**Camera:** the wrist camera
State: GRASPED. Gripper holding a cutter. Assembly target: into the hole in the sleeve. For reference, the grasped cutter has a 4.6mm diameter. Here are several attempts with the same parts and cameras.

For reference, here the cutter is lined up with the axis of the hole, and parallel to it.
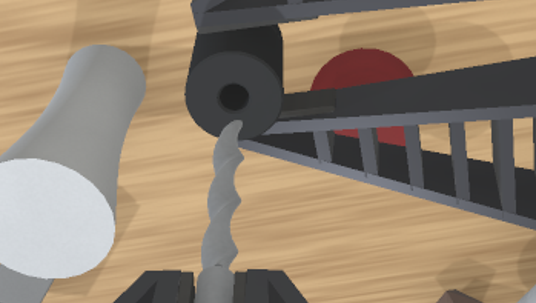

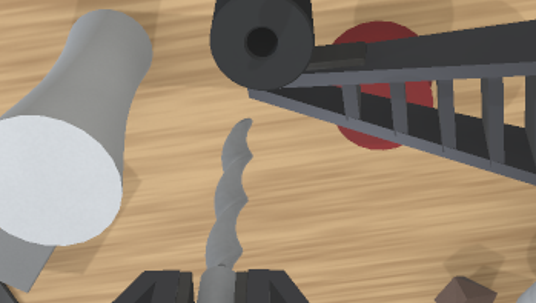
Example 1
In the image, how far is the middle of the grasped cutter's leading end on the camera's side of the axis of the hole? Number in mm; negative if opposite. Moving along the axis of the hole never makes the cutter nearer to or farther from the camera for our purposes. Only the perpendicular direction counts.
-11
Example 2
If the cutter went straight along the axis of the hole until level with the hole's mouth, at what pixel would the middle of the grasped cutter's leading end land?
(243, 105)
